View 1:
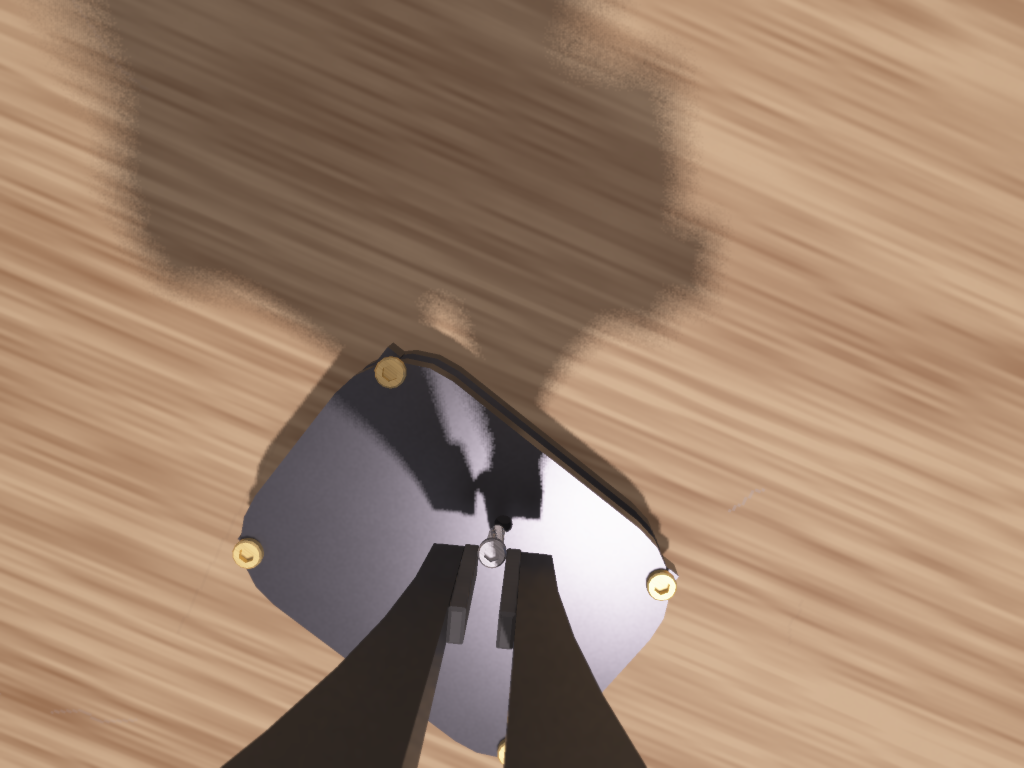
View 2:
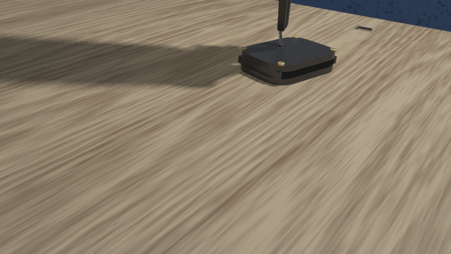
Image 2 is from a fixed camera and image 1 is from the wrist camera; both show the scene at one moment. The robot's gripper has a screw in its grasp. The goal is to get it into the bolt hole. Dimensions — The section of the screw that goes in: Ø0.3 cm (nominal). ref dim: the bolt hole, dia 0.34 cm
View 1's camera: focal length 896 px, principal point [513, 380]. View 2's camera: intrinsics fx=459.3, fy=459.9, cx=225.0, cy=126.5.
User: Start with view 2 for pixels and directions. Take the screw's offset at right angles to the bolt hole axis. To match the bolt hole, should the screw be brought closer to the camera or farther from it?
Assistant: Farther

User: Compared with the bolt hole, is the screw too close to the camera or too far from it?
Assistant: Too close

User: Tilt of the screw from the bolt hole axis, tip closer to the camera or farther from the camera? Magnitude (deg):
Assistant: Closer, 1°

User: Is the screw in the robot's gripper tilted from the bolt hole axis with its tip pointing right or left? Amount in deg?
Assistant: Right, 9°

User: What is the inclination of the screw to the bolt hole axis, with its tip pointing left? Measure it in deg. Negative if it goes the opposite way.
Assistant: -9

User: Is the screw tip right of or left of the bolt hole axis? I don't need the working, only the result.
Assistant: Right

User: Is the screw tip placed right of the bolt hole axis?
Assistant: Yes
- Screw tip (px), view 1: [497, 533]
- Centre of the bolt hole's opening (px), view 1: [503, 524]
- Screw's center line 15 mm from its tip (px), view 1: [492, 550]
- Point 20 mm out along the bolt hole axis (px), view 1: [497, 565]
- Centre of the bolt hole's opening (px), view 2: [279, 45]
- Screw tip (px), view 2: [281, 44]
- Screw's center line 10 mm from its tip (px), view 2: [280, 32]
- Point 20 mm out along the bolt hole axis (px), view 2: [281, 22]
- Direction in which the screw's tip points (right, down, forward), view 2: [0.12, 0.90, 0.42]
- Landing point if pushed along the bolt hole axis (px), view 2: [280, 46]
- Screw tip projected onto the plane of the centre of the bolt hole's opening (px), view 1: [497, 529]

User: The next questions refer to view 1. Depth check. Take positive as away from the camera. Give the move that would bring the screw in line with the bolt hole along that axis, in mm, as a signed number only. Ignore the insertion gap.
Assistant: -1.2

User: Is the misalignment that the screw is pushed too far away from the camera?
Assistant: Yes
